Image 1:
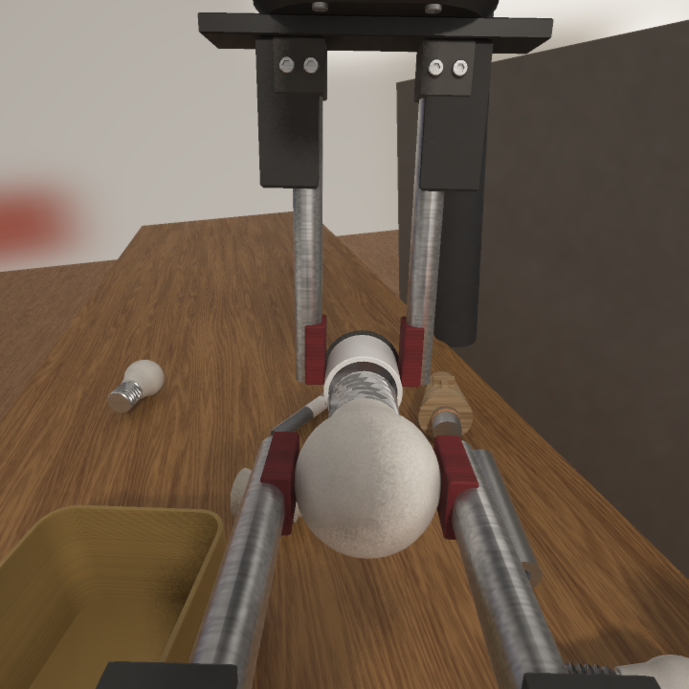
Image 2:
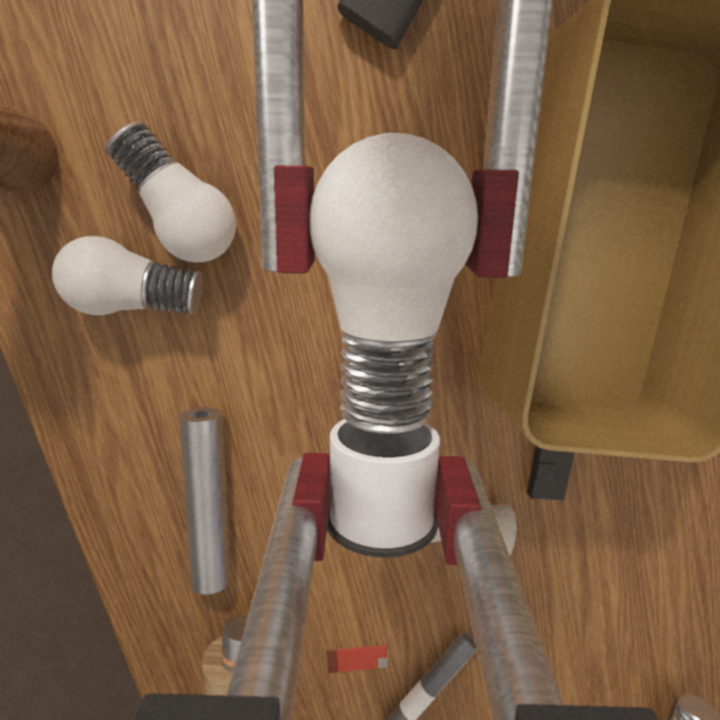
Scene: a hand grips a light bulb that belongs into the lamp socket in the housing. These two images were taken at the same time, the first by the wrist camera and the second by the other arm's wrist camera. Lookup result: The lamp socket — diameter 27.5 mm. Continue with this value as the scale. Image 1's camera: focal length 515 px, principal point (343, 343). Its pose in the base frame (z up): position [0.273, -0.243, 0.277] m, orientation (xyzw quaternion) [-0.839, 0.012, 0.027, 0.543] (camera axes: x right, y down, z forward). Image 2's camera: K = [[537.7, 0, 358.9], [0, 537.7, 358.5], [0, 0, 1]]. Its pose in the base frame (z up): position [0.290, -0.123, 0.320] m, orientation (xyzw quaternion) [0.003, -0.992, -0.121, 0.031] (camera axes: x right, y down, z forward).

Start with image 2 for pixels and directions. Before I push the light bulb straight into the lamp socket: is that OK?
Yes. It's lined up and straight, so push it straight in.
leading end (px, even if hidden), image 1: (363, 400)
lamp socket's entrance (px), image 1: (362, 393)
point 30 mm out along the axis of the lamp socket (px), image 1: (364, 430)
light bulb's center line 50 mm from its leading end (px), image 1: (366, 473)
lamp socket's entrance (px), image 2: (384, 434)
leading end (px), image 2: (385, 415)
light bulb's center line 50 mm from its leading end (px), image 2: (392, 235)
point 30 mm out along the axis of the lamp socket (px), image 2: (388, 334)
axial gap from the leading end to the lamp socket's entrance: 6 mm
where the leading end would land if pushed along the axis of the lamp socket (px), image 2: (384, 434)
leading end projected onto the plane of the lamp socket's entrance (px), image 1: (362, 393)
